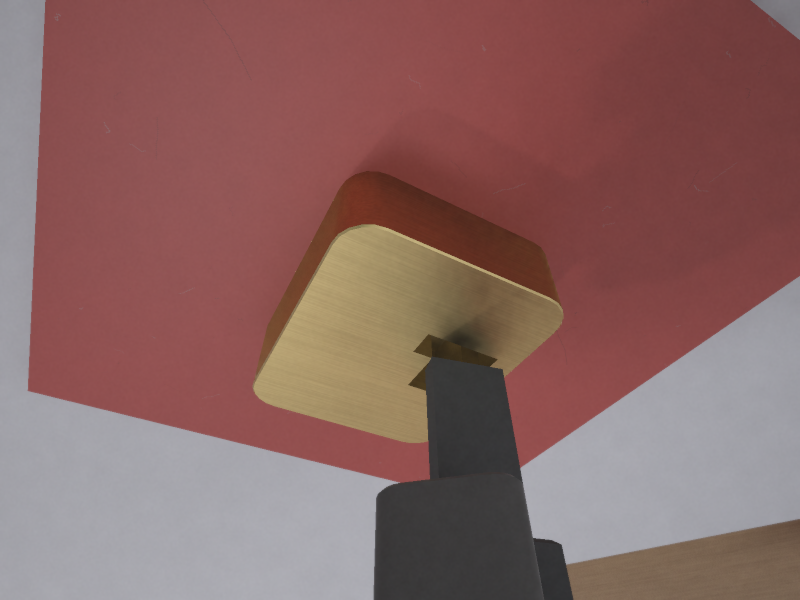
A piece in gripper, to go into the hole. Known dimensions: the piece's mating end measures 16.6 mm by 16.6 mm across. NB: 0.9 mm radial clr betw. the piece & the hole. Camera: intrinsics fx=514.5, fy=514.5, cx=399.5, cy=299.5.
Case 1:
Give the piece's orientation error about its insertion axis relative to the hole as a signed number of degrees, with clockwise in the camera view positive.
-13°

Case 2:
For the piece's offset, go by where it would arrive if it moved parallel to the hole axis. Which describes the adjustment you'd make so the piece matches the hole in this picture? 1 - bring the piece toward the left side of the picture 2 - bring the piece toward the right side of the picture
1

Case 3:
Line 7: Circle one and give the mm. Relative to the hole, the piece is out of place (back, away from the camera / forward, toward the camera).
Back, away from the camera, 2.0 mm

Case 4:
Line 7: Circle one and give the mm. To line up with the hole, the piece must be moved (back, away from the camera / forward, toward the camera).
Forward, toward the camera, 2.0 mm

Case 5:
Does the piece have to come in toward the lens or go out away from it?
in
